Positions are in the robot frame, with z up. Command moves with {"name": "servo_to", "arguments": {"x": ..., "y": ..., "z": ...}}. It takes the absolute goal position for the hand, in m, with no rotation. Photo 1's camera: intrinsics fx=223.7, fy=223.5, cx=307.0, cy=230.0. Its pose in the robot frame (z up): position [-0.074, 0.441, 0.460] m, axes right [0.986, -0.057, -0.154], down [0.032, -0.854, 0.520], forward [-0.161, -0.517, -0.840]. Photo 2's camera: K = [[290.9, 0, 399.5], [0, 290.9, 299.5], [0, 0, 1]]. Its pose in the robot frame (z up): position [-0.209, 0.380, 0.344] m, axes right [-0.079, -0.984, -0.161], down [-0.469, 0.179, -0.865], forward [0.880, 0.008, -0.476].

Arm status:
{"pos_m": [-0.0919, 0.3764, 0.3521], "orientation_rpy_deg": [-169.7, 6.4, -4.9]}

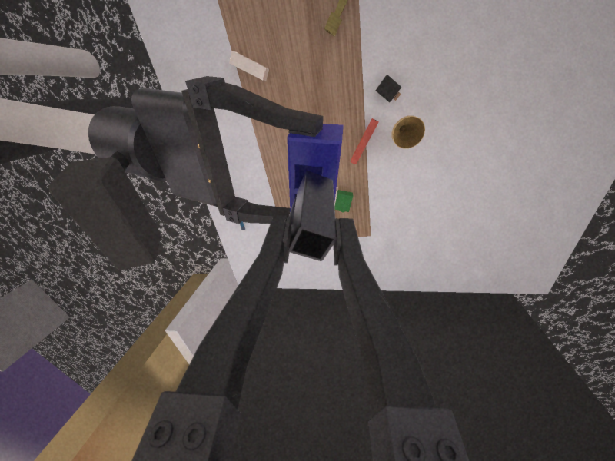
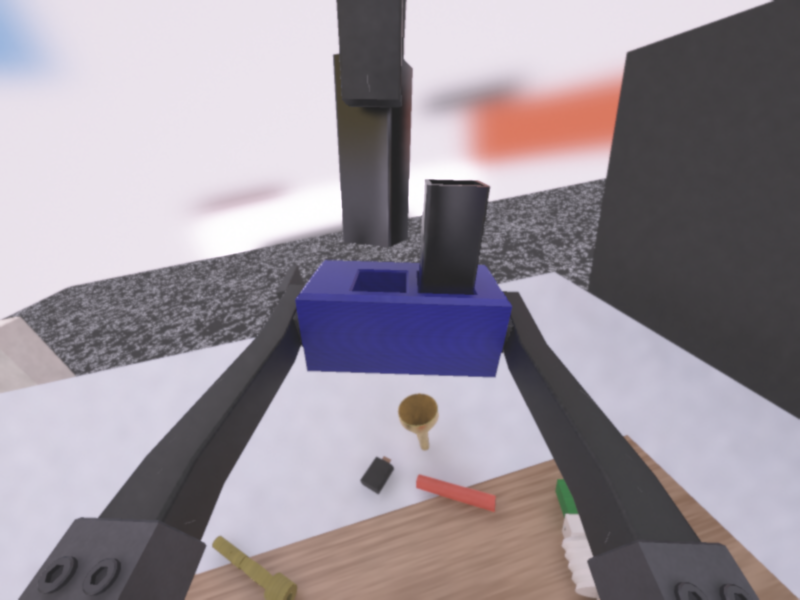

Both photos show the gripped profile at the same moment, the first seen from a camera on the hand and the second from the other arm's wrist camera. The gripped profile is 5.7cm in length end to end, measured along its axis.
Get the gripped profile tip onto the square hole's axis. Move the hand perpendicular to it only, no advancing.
{"name": "servo_to", "arguments": {"x": -0.0986, "y": 0.3750, "z": 0.3518}}
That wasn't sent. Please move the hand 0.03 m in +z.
{"name": "servo_to", "arguments": {"x": -0.0919, "y": 0.3764, "z": 0.3821}}
